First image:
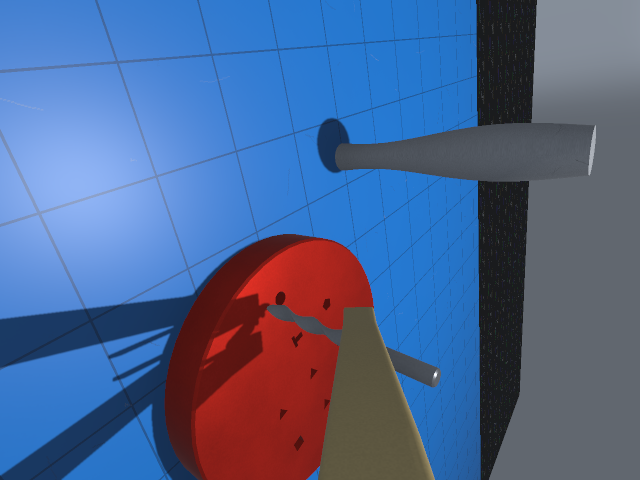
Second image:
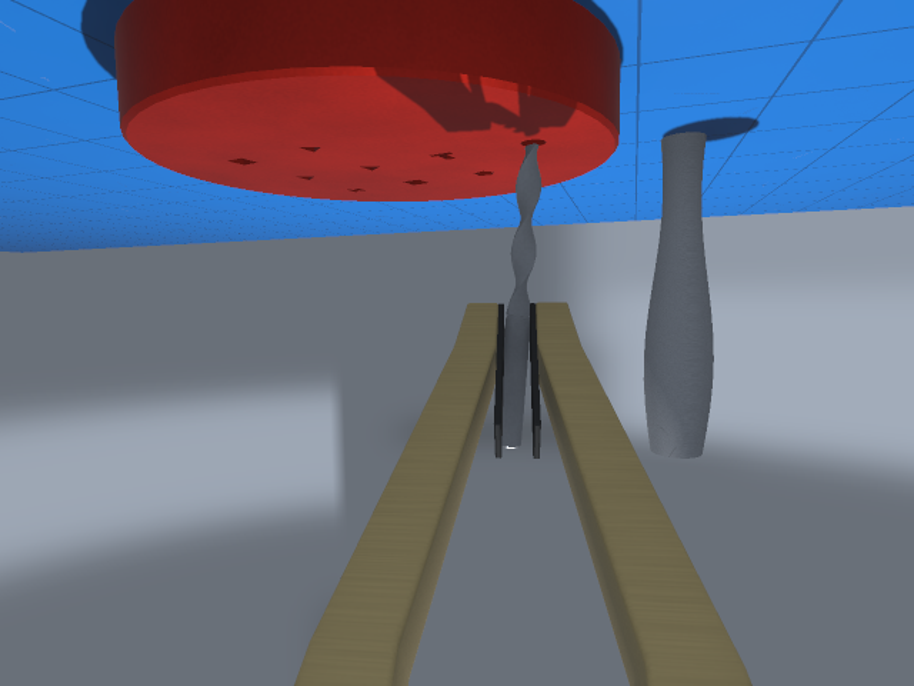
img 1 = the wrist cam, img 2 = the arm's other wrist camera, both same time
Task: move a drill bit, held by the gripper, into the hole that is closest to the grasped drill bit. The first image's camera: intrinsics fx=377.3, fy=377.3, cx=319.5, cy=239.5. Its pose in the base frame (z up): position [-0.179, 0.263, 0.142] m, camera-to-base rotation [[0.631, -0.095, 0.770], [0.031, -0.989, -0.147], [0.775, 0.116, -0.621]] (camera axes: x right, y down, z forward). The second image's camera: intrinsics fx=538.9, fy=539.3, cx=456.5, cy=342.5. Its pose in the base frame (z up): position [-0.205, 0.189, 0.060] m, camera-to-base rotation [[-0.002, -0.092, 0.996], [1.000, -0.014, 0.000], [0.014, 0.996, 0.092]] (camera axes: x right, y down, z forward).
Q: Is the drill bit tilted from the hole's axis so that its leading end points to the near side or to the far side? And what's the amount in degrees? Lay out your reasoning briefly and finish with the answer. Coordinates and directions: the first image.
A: Leading end at (271, 307)
50 mm back along its center line: (367, 348)
If it were straight, that would be at (367, 339)
The difference has a component of 2.9 px to the far side
At about 1.31 px/mm, that's 2.9 / 1.31 = 2.2 mm
Its tail end leans asin(2.2 / 50) = 3° that way, so its leading end points to the near side
Answer: Near side, 3°

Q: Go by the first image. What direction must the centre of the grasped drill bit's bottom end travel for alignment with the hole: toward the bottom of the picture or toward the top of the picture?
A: Up

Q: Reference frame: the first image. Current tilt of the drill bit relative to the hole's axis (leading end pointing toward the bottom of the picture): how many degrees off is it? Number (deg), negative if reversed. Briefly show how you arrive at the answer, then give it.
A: Leading end at (271, 307)
50 mm back along its center line: (367, 348)
If it were straight, that would be at (367, 339)
The difference has a component of 9.2 px toward the bottom of the picture
At about 2.81 px/mm, that's 9.2 / 2.81 = 3.3 mm
Its tail end leans asin(3.3 / 50) = 4° that way, so its leading end points toward the top of the picture
Answer: -4

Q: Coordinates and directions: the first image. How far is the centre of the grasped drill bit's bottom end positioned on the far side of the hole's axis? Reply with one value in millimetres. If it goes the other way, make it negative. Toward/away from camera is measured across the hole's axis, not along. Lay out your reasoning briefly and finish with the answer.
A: The first image: leading end at (271, 307), hole at (280, 298)
The second image: leading end at (531, 147), hole at (533, 143)
Let g be the gap along the axis, d the offset away from the first image's camera, and s the offset downward in the first image
s ≈ 5.1 mm
In the first image it looks -2.4 mm out along the axis: 0.74 g + 0.67 d - 0.01 s = -2.4
In the second image it looks 0.9 mm out along the axis: 0.97 g + 0.21 d - 0.14 s = 0.9
Solving: g = 3.2 mm, d = -7.0 mm
Answer: -7.0
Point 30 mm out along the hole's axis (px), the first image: (331, 313)
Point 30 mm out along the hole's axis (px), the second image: (533, 257)
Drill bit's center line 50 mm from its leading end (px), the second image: (516, 345)
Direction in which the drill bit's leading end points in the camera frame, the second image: [0.06, -0.99, -0.10]
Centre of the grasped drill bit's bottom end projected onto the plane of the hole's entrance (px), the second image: (531, 133)
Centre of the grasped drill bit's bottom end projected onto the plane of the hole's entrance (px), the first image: (266, 306)

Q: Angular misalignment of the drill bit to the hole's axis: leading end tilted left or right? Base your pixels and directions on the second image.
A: Right

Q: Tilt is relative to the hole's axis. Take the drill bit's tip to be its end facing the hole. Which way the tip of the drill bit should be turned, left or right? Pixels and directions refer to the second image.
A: It should be turned to the left.
